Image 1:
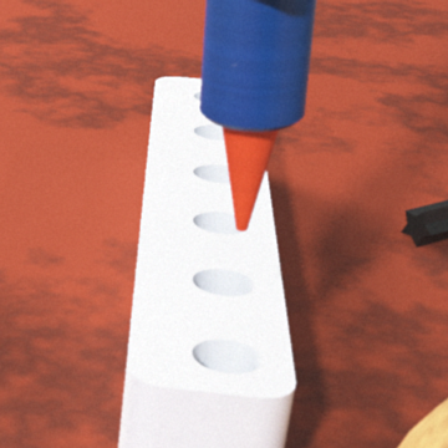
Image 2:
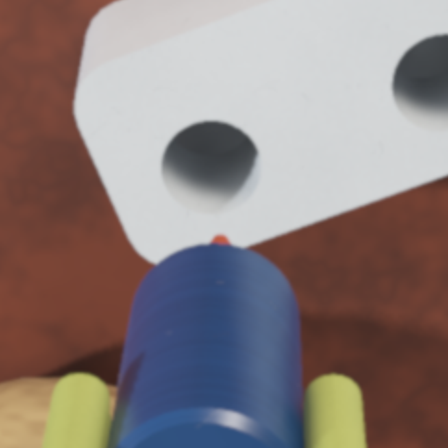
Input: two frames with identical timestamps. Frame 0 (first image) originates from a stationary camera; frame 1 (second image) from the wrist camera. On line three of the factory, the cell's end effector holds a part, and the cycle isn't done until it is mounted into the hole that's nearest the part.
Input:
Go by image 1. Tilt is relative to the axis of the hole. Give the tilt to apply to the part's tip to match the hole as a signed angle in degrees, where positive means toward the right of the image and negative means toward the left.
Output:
-3°
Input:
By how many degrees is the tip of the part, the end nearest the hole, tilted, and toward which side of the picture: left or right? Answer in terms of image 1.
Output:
3° to the right
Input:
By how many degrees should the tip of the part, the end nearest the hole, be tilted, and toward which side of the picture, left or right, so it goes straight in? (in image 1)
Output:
3° to the left
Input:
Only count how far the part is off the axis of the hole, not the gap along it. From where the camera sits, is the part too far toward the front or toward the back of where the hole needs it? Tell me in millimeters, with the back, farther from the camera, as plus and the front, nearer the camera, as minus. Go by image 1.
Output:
+1.1 mm
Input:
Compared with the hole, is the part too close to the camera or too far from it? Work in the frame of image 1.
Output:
Too far
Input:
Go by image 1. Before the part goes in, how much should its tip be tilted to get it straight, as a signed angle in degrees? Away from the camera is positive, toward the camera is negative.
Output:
-2°
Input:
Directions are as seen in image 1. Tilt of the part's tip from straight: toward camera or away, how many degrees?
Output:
Away, 2°
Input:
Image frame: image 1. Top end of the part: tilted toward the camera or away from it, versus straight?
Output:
Toward
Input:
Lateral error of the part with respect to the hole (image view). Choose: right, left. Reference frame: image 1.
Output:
Left
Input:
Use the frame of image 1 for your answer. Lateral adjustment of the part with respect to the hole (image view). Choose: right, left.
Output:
Right
